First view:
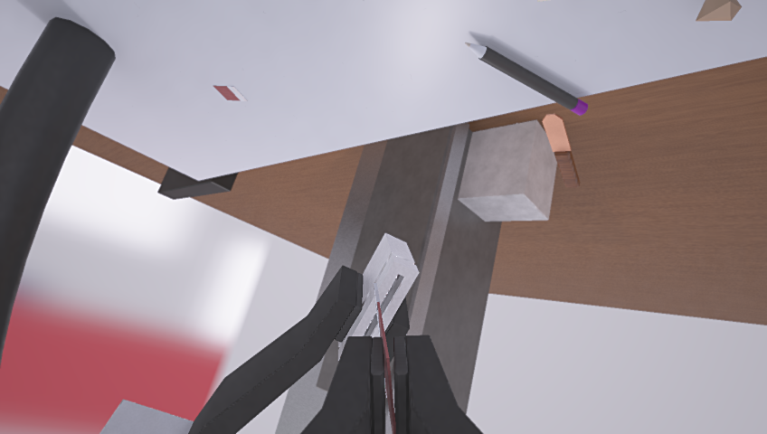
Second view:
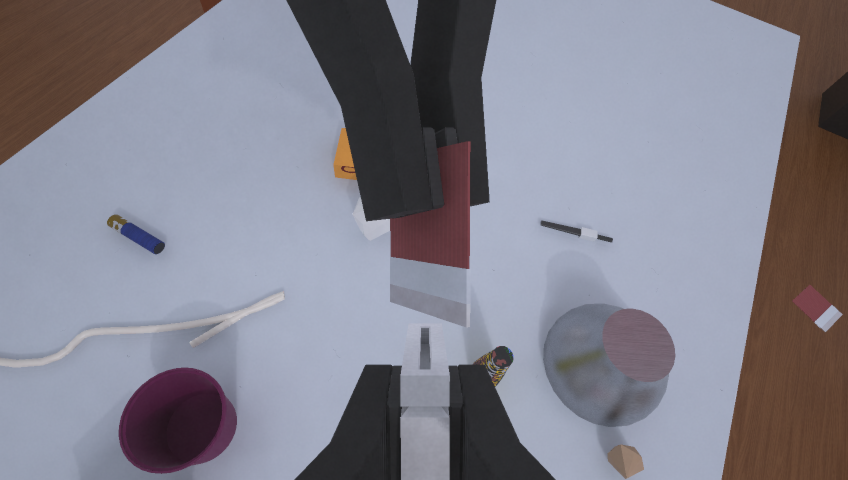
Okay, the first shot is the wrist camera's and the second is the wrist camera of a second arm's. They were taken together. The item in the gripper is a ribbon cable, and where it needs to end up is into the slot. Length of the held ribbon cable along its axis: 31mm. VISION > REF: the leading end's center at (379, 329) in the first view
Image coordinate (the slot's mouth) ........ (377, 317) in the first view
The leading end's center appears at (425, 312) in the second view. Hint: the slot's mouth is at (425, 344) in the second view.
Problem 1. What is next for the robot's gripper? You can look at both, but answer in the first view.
Roll the ribbon cable 33° clockwise, as seen from its back end. Then push it straight in.
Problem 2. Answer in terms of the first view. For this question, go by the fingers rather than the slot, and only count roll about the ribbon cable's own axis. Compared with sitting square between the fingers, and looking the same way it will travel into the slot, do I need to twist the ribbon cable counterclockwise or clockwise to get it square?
clockwise
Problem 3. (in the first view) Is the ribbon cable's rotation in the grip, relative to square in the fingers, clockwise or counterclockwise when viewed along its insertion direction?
Counterclockwise
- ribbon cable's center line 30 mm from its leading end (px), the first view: (393, 413)
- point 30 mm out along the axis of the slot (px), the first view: (389, 392)
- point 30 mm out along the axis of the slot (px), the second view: (425, 190)
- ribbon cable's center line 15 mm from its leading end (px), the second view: (424, 236)
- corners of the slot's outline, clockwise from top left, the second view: (421, 326), (429, 326), (430, 369), (419, 369)
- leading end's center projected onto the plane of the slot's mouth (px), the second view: (425, 344)
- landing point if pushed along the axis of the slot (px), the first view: (377, 316)
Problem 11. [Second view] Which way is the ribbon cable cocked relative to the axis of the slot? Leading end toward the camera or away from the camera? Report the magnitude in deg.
0°
